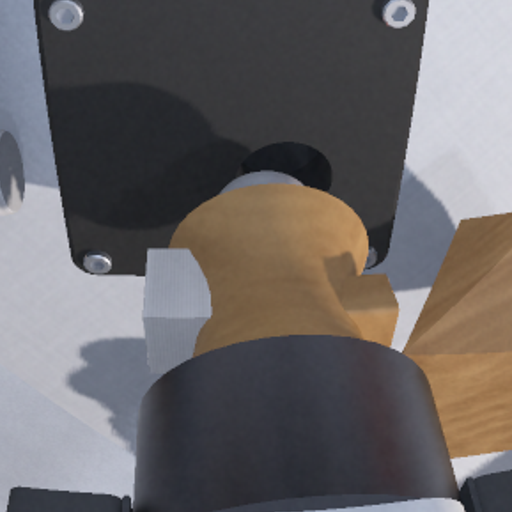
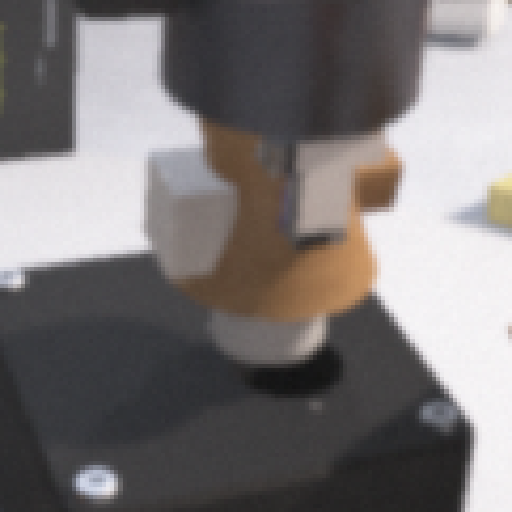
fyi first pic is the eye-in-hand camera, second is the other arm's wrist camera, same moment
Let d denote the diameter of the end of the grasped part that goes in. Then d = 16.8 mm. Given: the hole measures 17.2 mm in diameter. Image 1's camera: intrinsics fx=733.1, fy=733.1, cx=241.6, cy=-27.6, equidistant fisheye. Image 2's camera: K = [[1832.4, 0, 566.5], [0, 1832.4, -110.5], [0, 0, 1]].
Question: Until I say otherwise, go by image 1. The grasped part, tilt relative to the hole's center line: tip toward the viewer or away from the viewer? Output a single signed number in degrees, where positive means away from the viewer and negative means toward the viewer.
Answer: 0.0
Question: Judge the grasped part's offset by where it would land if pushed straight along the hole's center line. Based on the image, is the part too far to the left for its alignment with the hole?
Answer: Yes
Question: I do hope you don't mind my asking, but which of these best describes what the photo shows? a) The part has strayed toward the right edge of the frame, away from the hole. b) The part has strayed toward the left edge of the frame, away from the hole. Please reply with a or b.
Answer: b
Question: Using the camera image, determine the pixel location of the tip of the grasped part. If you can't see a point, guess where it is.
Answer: (263, 207)
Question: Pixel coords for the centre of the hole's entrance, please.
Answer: (284, 180)
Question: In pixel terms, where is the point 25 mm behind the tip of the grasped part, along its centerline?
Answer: (275, 320)
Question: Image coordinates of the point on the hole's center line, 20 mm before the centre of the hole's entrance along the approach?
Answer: (296, 261)
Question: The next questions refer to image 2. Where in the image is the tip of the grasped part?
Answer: (266, 333)
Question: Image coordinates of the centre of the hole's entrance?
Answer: (287, 365)
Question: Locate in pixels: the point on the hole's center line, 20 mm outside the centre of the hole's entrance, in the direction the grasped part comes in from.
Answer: (299, 250)
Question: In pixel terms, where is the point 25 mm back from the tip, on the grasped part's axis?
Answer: (280, 186)
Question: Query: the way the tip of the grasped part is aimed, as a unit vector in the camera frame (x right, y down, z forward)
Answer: [-0.13, 0.94, 0.32]
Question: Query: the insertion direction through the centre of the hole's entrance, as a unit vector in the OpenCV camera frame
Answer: [-0.13, 0.94, 0.32]
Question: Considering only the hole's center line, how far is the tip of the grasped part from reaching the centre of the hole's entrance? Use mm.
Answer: 6.5 mm
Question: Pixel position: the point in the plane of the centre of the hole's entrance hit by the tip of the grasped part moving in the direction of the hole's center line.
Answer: (263, 370)
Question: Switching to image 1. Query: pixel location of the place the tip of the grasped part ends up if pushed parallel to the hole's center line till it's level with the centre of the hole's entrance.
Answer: (260, 182)
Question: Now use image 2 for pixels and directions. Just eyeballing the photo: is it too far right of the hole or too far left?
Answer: It's too far left.
